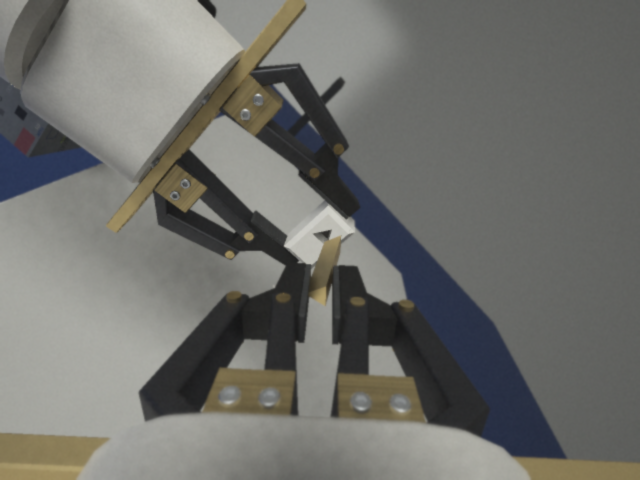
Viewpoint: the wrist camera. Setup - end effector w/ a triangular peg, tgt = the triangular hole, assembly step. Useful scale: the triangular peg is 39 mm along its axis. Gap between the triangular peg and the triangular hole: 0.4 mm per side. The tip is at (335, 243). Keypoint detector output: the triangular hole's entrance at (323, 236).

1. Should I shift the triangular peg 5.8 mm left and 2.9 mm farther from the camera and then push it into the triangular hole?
Not yet. Swing the triangular peg's back end 7° right and 4° closer to the camera, pivoting on its tip. Twist it 14° clockwise, as seen from its back end. Then make that move, and slide it straight in.
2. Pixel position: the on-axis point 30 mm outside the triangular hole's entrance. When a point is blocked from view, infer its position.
(319, 266)
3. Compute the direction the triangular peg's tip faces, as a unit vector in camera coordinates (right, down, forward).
[0.17, -0.46, 0.87]
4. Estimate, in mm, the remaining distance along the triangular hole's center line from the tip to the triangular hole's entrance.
12.0 mm
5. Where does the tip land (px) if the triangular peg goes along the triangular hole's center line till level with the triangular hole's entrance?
(335, 232)
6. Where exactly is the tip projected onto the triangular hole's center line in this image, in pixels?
(322, 247)
